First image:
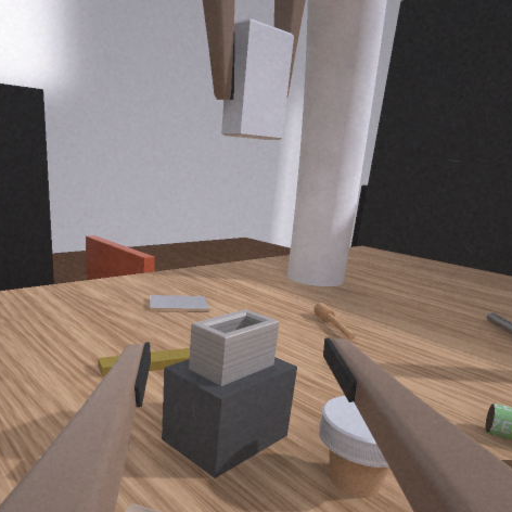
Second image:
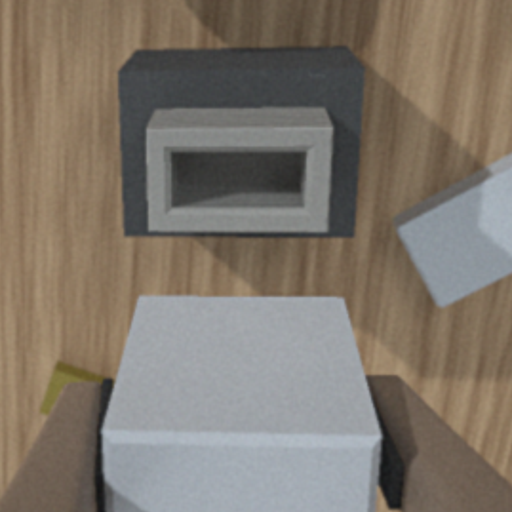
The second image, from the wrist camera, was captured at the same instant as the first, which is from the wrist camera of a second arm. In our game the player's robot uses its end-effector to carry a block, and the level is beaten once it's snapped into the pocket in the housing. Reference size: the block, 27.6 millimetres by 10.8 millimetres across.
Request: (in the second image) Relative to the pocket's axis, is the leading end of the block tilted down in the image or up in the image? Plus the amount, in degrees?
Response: 0°
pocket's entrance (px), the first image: (236, 322)
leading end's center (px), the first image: (252, 138)
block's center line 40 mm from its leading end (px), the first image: (262, 30)
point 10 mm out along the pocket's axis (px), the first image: (238, 302)
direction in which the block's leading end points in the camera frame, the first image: [-0.06, 0.93, 0.36]
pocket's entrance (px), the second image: (238, 181)
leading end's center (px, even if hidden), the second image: (239, 330)
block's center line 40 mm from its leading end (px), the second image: (239, 480)
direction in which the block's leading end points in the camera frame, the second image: [0.09, -0.39, 0.92]
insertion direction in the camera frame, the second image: [0.10, -0.40, 0.91]
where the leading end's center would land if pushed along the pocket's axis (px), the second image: (241, 181)
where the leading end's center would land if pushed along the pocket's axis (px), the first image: (235, 322)
